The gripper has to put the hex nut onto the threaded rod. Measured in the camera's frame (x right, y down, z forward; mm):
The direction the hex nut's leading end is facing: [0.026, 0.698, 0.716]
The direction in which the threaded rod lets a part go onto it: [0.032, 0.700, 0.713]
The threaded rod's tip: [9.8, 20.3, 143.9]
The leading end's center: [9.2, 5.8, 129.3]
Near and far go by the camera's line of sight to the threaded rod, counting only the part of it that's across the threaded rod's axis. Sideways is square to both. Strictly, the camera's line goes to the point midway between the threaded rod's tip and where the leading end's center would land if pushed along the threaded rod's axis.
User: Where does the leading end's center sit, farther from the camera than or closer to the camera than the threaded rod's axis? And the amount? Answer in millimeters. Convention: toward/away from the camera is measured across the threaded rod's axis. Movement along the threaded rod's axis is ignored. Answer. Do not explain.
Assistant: 0.1 mm farther
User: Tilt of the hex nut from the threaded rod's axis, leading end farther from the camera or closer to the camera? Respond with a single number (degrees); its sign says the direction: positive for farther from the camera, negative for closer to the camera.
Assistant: 0.2
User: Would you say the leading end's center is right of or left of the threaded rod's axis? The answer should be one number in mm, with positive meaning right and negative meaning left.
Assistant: 0.0
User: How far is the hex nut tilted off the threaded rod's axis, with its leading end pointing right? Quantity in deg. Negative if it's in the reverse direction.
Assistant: -0.3
